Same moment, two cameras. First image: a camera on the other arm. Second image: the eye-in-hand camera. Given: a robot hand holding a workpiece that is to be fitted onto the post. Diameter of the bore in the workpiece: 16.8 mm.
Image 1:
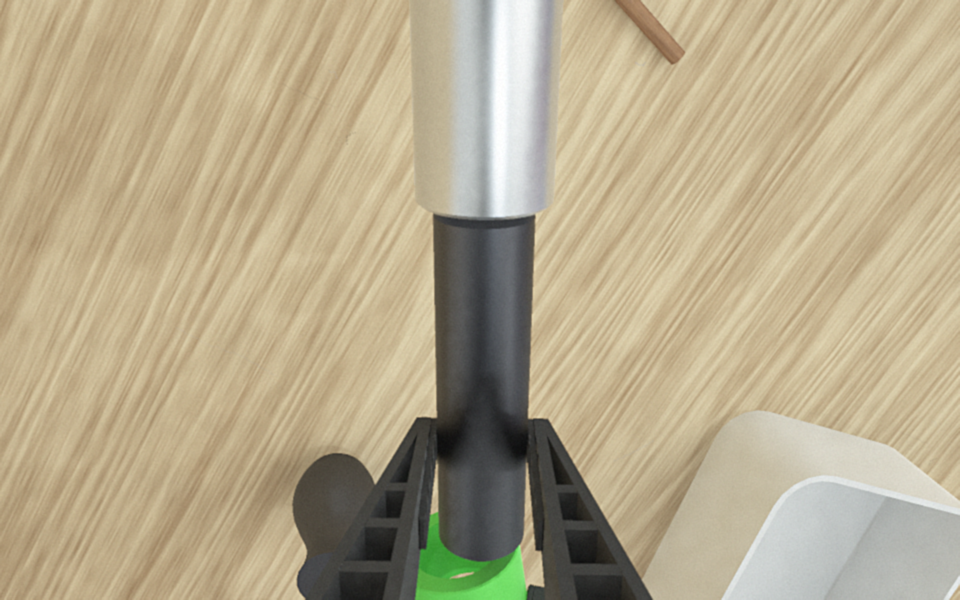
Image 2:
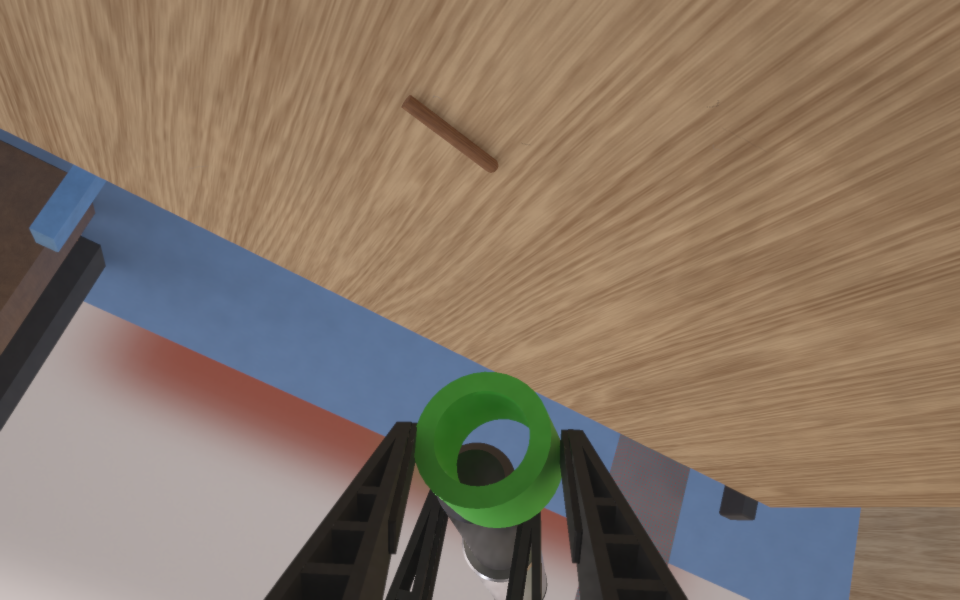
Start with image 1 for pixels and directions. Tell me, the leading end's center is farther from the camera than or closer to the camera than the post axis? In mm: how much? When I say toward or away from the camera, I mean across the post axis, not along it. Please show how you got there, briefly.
Image 1: leading end at [456, 546], post at [481, 539]
Image 2: leading end at [499, 462], post at [474, 479]
Let g be the gap along the axis, d the offset away from image 1's camera, and s the offset to the right in image 1
s ≈ -4.7 mm
In image 1 it looks 1.3 mm out along the axis: 0.76 g - 0.65 d - 0.01 s = 1.3
In image 2 it looks 1.0 mm out along the axis: 0.27 g + 0.79 d + 0.56 s = 1.0
Solving: g = 4.3 mm, d = 3.1 mm
Final answer: 3.1 mm farther
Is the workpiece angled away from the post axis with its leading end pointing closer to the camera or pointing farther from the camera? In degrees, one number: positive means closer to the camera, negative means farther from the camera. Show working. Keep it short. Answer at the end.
Leading end at [456, 546]
10 mm back along its center line: [464, 586]
If it were straight, that would be at [456, 586]
The difference has a component of 0.2 px closer to the camera
At about 3.77 px/mm, that's 0.2 / 3.77 = 0.1 mm
Its rear end leans asin(0.1 / 10) = 1° that way, so its leading end points farther from the camera
Final answer: -1
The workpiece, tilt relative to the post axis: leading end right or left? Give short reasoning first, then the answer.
Leading end at [456, 546]
10 mm back along its center line: [464, 586]
If it were straight, that would be at [456, 586]
The difference has a component of 7.4 px right
At about 5.06 px/mm, that's 7.4 / 5.06 = 1.5 mm
Its rear end leans asin(1.5 / 10) = 9° that way, so its leading end points left
Final answer: left
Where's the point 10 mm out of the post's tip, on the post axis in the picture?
[480, 581]
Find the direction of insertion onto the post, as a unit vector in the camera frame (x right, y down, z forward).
[0.01, -0.93, -0.38]
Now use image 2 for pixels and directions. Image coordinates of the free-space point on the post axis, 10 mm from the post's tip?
[468, 465]
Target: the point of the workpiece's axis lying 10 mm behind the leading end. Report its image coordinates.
[487, 445]
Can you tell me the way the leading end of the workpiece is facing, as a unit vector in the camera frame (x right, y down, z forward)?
[0.24, 0.48, 0.84]
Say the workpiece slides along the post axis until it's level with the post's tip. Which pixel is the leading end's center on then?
[501, 468]
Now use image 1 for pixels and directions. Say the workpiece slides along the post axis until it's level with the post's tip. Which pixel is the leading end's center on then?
[456, 528]
